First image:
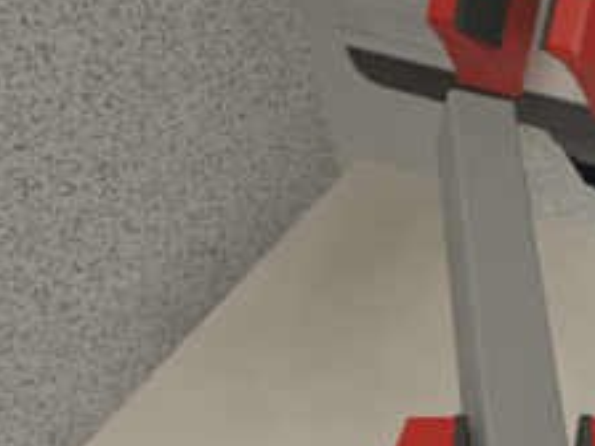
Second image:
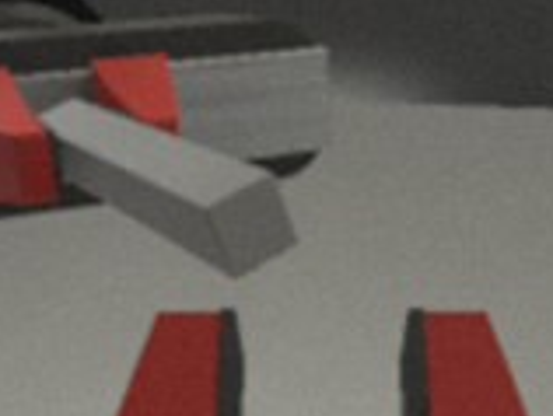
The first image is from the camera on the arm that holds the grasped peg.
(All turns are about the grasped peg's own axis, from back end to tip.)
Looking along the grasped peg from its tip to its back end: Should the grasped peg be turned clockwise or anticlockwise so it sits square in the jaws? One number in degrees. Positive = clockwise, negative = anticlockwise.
18
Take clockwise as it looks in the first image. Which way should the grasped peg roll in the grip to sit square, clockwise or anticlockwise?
anticlockwise
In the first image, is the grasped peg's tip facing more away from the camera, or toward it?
away
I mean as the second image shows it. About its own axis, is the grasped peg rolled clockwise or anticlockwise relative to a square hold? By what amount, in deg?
18° anticlockwise
